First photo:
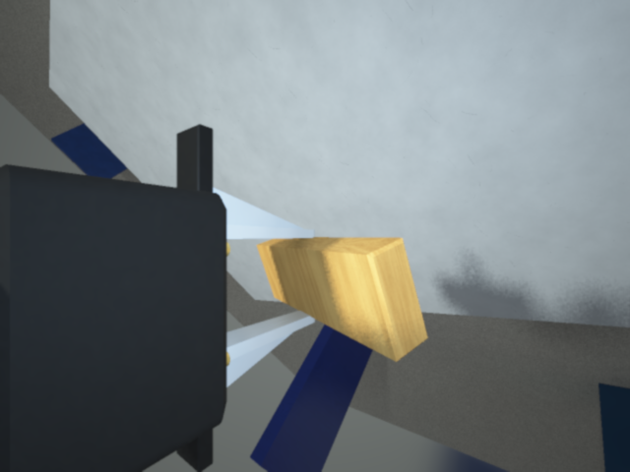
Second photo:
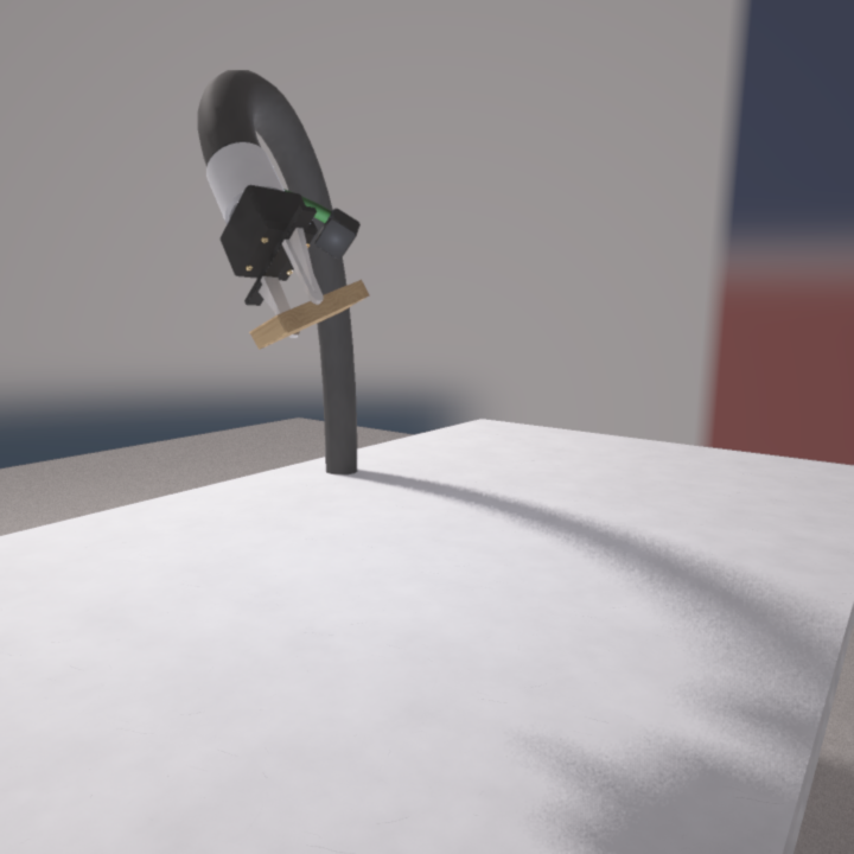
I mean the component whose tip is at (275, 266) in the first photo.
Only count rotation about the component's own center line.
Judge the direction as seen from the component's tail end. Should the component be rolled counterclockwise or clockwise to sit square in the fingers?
Clockwise
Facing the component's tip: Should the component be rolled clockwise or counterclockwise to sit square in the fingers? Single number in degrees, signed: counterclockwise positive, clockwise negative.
19
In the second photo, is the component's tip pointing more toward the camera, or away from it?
Toward
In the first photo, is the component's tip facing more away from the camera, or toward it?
Away
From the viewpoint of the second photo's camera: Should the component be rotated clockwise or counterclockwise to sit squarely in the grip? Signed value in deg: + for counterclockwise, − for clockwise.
19
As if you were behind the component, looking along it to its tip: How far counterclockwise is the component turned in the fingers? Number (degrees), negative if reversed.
19
